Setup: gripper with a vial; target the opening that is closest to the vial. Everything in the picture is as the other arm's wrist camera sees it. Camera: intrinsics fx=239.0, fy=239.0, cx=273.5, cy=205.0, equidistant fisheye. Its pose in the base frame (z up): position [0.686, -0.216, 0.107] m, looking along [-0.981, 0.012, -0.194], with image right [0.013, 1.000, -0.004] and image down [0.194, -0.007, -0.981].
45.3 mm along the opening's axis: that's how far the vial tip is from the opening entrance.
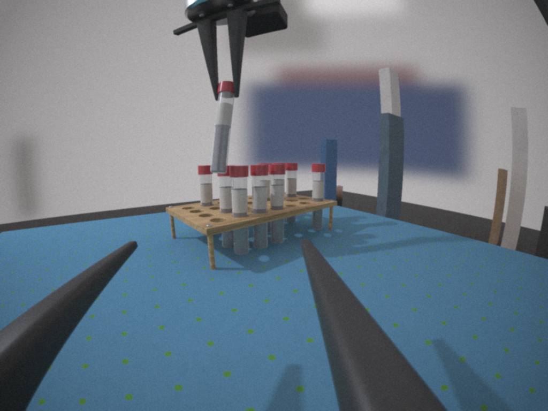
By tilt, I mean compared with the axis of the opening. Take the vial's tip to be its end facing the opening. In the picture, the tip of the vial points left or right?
left

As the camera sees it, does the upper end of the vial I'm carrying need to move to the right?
No
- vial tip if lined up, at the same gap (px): (216, 172)

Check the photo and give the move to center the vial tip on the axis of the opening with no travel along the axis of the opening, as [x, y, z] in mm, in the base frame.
[3.5, -1.3, 0.0]

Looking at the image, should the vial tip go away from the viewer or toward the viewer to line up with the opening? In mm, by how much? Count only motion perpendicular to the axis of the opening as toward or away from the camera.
Can't tell exactly from this view: probably between 16.0 mm toward and 1.0 mm away. I'd look again from closer, or from another side.

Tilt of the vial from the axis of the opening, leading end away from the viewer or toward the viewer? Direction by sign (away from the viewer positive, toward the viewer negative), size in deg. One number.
-9

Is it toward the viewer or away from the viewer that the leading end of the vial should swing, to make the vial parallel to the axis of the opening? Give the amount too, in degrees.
9 degrees away

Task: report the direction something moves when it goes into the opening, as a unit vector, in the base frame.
[0.00, 0.00, -1.00]
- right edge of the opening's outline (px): (227, 219)
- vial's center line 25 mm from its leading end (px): (220, 147)
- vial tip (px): (218, 172)
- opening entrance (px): (218, 219)
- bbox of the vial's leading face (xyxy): [210, 171, 225, 173]

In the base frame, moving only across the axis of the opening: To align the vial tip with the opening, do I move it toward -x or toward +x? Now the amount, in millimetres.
Unclear from this view: somewhere between 1.0 mm +x and 14.0 mm +x. I'd look again from closer, or from another side.
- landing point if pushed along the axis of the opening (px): (220, 218)
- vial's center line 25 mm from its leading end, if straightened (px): (217, 146)
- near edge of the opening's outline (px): (218, 222)
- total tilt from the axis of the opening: 11 degrees
